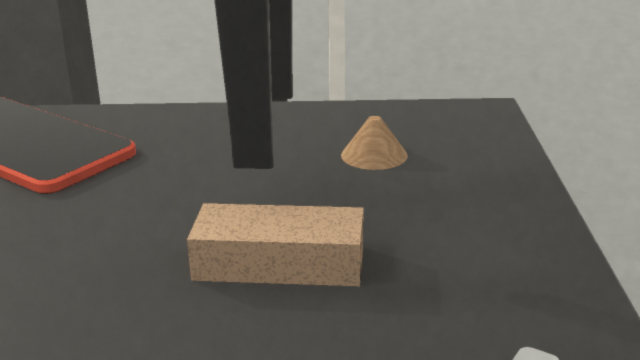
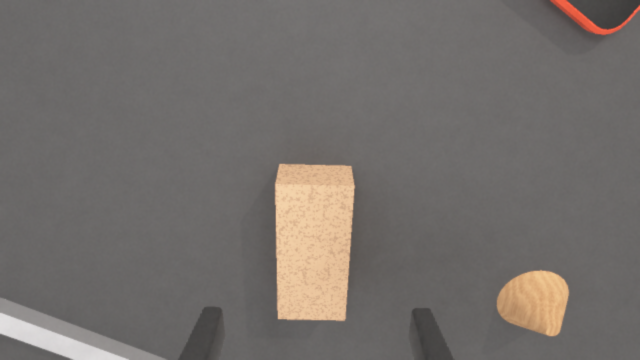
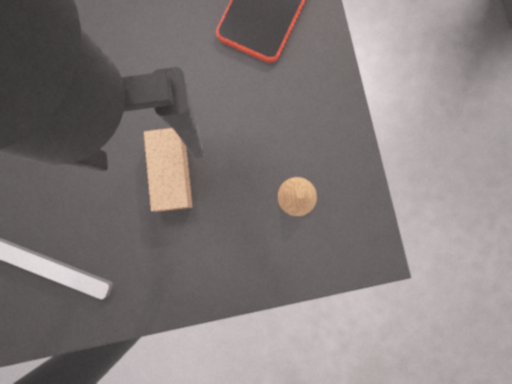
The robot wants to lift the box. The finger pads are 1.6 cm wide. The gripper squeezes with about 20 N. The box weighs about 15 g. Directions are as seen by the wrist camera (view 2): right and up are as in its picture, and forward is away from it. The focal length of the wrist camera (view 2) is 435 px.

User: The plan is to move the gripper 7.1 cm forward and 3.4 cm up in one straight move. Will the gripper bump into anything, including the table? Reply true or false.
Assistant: true

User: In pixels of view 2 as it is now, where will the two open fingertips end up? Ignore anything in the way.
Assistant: (252, 217) and (382, 217)

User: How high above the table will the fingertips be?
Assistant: -1.0 cm

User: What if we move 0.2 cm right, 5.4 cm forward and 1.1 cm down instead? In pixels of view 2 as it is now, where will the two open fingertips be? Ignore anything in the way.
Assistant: (250, 309) and (390, 310)

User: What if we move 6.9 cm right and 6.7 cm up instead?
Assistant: (407, 144) and (592, 145)

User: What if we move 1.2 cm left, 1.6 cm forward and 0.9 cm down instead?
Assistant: (203, 331) and (372, 332)

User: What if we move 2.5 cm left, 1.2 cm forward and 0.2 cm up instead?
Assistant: (169, 309) and (342, 310)

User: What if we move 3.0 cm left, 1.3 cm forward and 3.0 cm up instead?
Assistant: (158, 239) and (330, 240)

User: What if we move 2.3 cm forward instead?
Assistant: (235, 305) and (398, 306)

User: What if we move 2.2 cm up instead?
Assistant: (223, 263) and (409, 265)
